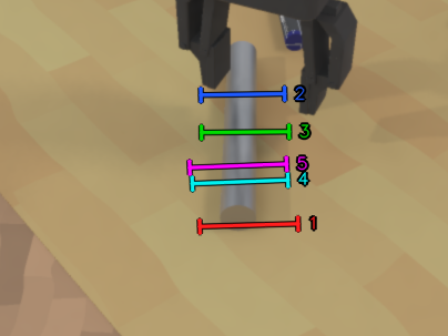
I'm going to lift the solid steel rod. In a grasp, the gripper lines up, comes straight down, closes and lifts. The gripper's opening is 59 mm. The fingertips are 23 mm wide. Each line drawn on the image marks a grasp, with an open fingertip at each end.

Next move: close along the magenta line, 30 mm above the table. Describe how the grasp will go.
The fingers miss it, and close on air.
